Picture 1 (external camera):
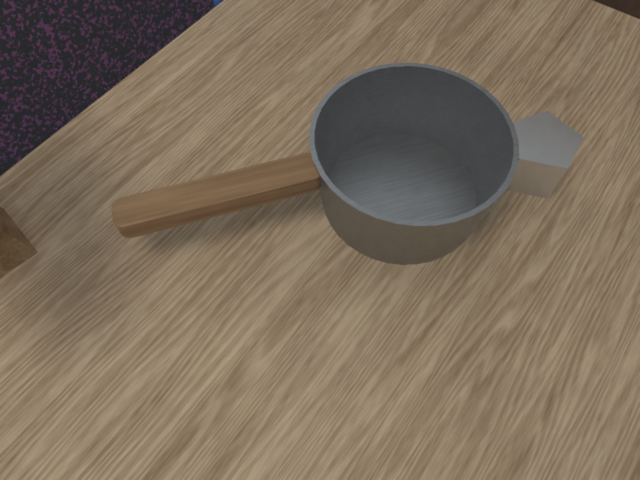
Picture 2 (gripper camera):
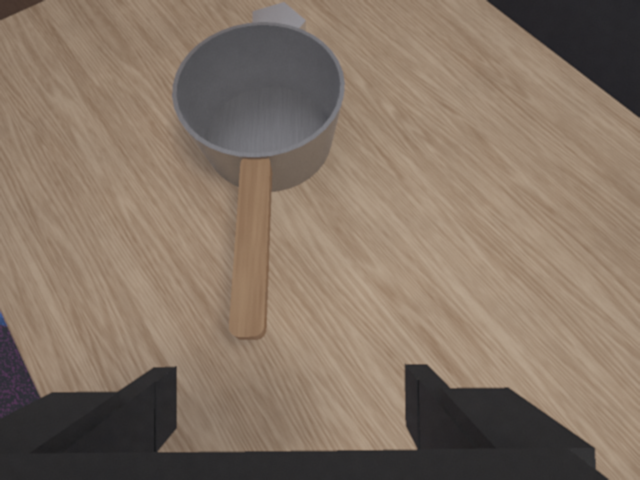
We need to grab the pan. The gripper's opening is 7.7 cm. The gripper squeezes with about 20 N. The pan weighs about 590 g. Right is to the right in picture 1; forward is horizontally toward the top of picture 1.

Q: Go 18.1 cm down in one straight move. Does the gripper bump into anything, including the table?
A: Yes
